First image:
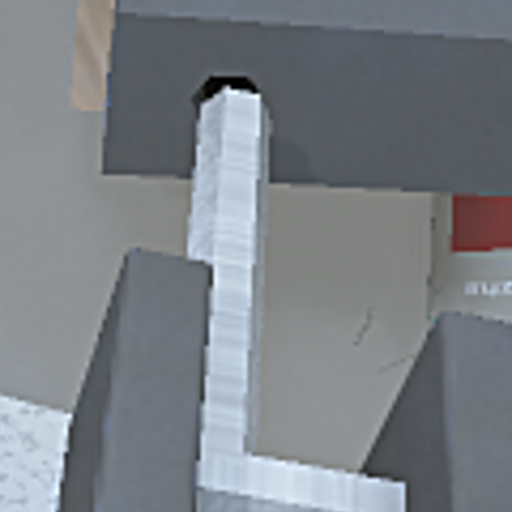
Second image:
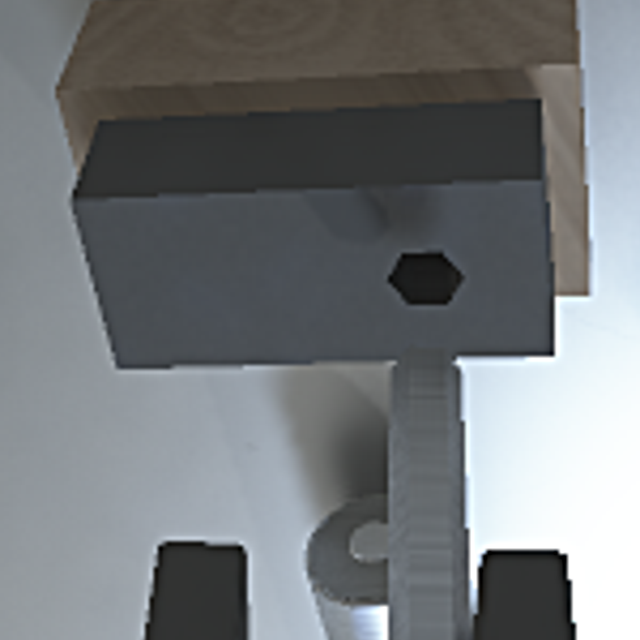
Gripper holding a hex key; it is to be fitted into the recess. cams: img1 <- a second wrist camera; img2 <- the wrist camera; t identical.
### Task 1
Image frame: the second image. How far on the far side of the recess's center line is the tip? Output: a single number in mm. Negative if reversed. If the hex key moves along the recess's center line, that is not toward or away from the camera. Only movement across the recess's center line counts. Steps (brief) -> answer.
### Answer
The second image: tip at [425, 367], recess at [425, 278]
The first image: tip at [235, 110], recess at [227, 101]
Let g be the gap along the axis, d the offset away from the second image's camera, and s the offset to the right in the second image
s ≈ 0.7 mm
In the second image it looks 8.2 mm out along the axis: 0.66 g + 0.75 d = 8.2
In the first image it looks 0.9 mm out along the axis: 0.69 g - 0.69 d - 0.21 s = 0.9
Solving: g = 6.6 mm, d = 5.1 mm
Answer: 5.1

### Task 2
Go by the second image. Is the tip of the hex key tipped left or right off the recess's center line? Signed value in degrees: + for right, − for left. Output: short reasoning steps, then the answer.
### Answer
Tip at [425, 367]
20 mm back along its center line: [428, 534]
If it were straight, that would be at [412, 534]
The difference has a component of 16.0 px right
At about 11.93 px/mm, that's 16.0 / 11.93 = 1.3 mm
Its rear end leans asin(1.3 / 20) = 4° that way, so its tip points left
Answer: -4

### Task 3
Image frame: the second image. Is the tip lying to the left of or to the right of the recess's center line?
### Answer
Right

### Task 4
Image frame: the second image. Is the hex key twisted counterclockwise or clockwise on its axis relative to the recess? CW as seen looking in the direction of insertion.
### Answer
Clockwise

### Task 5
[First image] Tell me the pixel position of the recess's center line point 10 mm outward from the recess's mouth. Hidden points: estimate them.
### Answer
[229, 175]

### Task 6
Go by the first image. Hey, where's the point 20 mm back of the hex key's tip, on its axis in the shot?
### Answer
[224, 276]

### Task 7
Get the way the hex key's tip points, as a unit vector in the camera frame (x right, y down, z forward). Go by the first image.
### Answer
[0.01, -0.57, 0.82]

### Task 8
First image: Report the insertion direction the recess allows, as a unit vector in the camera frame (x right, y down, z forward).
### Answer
[-0.06, -0.58, 0.81]

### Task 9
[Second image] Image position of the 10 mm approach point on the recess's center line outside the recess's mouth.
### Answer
[419, 352]

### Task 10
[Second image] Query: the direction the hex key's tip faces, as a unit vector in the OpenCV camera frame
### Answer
[0.01, -0.57, 0.82]

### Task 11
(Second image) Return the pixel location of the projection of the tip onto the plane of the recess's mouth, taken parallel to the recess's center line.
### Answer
[429, 319]

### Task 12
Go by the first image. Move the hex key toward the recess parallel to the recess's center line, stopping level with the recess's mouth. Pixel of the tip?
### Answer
[234, 62]

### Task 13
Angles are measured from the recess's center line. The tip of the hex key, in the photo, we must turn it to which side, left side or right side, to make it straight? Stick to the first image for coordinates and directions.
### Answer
left

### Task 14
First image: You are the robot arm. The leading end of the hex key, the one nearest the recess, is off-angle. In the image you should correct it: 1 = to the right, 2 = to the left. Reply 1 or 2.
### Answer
2

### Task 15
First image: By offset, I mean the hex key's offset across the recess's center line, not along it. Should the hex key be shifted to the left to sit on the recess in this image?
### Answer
Yes

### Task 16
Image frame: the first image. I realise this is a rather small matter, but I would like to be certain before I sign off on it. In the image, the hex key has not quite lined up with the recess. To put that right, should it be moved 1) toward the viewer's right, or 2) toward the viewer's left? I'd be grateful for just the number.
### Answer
2
